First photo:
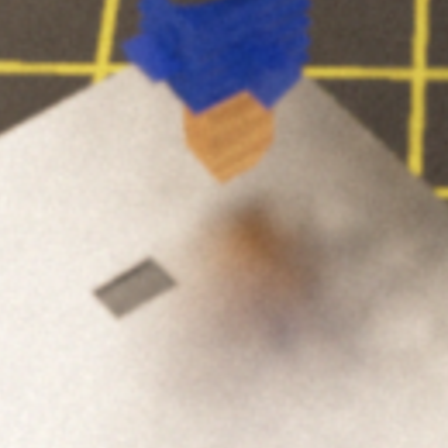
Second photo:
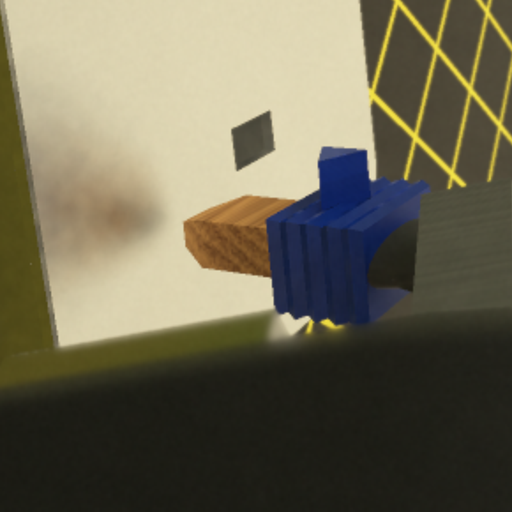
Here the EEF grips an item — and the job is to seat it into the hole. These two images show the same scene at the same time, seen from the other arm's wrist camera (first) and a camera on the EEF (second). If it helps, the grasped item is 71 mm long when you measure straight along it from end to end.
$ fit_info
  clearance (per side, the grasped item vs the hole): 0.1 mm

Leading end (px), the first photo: (229, 168)
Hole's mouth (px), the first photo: (134, 287)
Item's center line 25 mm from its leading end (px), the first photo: (224, 25)
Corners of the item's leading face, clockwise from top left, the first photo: (205, 169), (238, 153), (253, 168), (220, 184)
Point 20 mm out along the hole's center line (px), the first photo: (118, 184)
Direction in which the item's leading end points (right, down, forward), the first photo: [0.01, 0.54, 0.84]
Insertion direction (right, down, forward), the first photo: [0.05, 0.52, 0.85]
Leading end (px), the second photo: (198, 227)
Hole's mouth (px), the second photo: (253, 140)
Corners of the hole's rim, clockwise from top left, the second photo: (231, 129), (270, 109), (275, 150), (236, 171)
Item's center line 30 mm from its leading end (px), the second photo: (382, 249)
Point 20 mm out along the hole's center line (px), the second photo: (363, 145)
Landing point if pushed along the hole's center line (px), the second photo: (171, 224)
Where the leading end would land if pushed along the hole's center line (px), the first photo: (231, 192)
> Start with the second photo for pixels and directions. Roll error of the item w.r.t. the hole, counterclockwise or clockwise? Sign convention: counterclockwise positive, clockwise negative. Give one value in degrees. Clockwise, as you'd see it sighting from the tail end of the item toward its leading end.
-2
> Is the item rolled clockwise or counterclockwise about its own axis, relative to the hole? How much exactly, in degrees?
Clockwise, 2°
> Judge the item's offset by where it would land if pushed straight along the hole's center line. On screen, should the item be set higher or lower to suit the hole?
higher
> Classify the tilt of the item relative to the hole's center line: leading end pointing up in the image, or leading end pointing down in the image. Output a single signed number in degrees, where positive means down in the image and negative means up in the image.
-1
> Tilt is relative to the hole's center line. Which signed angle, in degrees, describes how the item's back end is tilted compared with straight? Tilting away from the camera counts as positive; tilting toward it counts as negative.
-2°
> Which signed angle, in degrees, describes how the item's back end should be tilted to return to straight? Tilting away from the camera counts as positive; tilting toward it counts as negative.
+2°
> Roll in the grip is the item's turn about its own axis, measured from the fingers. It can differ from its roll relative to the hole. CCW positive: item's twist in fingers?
-27°
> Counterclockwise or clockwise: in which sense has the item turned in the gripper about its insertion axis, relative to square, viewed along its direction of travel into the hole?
Clockwise
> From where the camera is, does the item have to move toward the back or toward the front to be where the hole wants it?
back
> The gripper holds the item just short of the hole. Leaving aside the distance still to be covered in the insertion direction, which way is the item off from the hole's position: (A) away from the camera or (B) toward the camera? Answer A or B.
B
